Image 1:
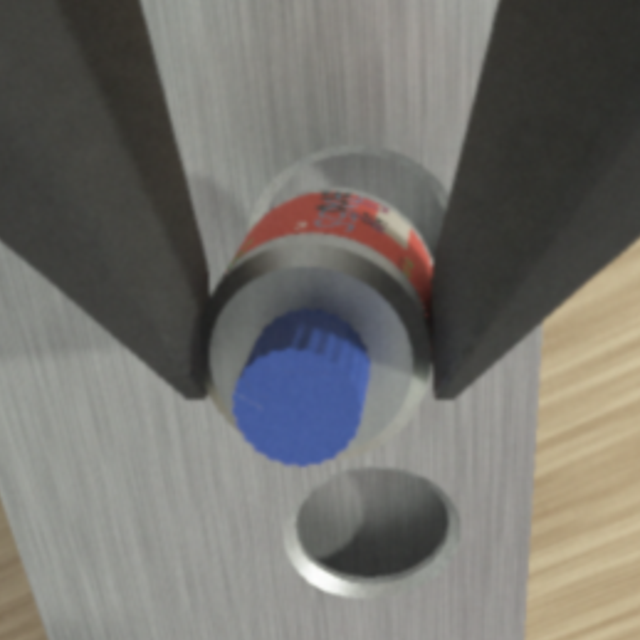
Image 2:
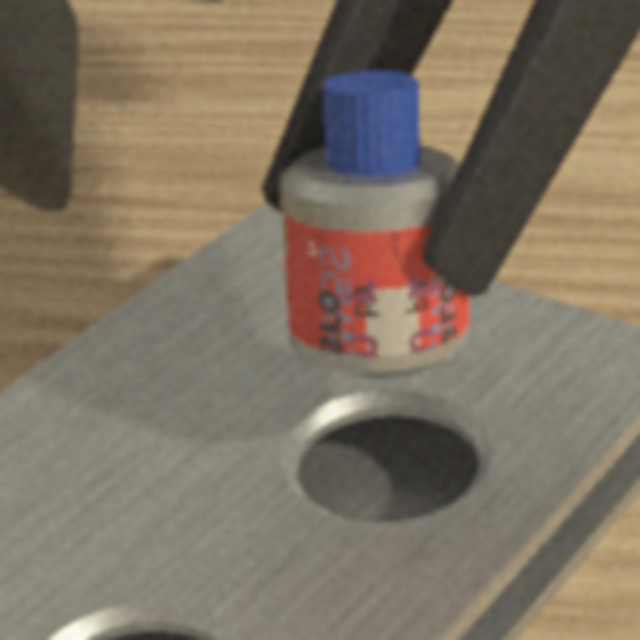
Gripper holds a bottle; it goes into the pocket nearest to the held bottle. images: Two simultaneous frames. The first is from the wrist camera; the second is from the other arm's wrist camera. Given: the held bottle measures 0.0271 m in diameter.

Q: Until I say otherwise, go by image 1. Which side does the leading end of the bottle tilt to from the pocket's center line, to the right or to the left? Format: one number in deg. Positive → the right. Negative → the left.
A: 6.2

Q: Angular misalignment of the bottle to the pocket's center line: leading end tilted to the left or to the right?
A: right

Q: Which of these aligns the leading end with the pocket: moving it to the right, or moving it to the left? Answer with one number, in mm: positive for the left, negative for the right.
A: -2.9

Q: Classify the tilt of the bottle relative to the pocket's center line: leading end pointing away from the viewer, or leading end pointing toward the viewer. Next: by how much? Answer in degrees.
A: 10.5 degrees away

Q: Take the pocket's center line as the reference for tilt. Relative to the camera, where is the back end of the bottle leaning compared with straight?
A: Toward the camera

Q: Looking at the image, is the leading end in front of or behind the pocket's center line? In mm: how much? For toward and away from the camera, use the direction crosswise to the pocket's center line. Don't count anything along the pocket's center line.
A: 3.6 mm in front

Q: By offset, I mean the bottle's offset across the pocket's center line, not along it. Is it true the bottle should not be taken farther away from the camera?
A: No
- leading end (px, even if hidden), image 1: x=337, y=282
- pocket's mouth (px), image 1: x=355, y=248
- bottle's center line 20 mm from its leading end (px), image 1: x=320, y=335
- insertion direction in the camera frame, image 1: [-0.05, -0.61, 0.79]
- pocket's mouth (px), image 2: x=386, y=453
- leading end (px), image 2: x=379, y=347
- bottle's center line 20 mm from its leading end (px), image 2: x=375, y=221
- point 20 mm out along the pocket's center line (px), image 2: x=379, y=347
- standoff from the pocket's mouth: 16.7 mm
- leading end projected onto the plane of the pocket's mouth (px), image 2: x=385, y=434
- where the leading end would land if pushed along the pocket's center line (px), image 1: x=335, y=227
